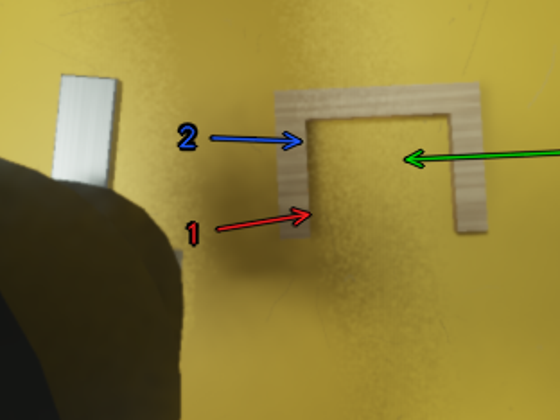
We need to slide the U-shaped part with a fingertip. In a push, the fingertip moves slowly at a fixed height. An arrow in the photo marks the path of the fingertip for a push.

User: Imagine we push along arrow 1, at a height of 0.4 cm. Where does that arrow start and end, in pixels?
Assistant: From (218, 229) to (308, 214)

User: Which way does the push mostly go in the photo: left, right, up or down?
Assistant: right

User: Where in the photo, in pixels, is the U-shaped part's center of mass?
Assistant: (378, 141)

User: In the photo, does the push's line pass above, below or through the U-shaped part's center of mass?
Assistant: Below it

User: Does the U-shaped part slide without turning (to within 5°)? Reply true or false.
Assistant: false
